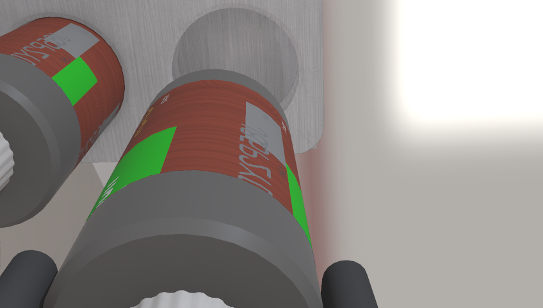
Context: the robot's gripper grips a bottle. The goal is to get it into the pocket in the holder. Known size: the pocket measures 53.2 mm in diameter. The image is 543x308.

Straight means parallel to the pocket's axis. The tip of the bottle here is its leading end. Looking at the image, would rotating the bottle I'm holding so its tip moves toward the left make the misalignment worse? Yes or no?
Yes
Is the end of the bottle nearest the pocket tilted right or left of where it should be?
left
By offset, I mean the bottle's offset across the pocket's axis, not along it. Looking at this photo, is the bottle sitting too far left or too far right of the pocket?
It's sitting too far left.
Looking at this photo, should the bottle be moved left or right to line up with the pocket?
It should be moved right.
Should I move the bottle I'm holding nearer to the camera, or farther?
I should move it nearer.
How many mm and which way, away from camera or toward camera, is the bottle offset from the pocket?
12.3 mm away from the camera.
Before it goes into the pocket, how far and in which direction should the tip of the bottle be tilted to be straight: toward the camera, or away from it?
2.2° toward the camera
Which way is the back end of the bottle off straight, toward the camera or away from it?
Toward the camera, by 2.2°.
